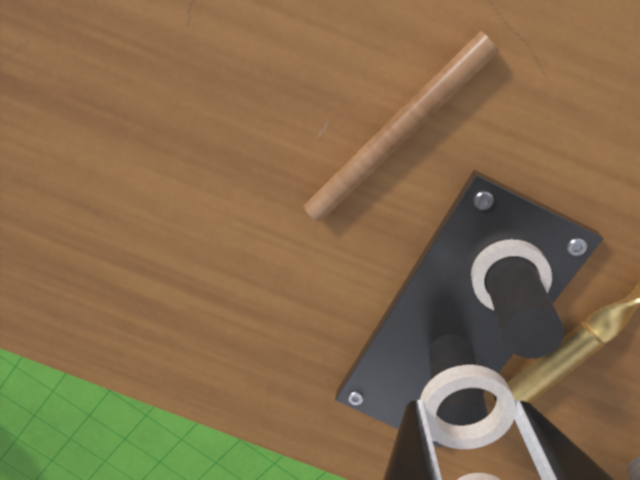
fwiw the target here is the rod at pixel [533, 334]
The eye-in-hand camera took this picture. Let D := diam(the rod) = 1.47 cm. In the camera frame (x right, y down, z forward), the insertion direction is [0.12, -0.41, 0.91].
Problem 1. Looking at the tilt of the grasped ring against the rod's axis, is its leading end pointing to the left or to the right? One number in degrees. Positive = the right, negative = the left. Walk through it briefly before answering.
Leading end at (464, 401)
10 mm back along its center line: (474, 430)
If it were straight, that would be at (469, 429)
The difference has a component of 4.9 px to the right
At about 4.37 px/mm, that's 4.9 / 4.37 = 1.1 mm
Its rear end leans asin(1.1 / 10) = 6° that way, so its leading end points to the left
Answer: -6
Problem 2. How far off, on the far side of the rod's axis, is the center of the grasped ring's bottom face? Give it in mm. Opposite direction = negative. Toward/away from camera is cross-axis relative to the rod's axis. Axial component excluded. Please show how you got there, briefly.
Leading end at (464, 401), rod at (533, 334)
Gap along the axis ≈ 8.9 mm
Pushed straight on, it lands at (460, 378)
Its miss has a component of 29.3 px further from the camera
Scale that way ≈ 3.26 px/mm
Offset = 29.3 / 3.26 = 9.0 mm
Answer: 9.0
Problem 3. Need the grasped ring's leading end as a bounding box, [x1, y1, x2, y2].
[419, 364, 509, 435]
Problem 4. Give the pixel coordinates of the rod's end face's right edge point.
(563, 327)
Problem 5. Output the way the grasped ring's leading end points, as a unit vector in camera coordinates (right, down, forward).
[0.00, -0.41, 0.91]
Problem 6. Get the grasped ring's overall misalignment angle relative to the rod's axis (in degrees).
7 degrees
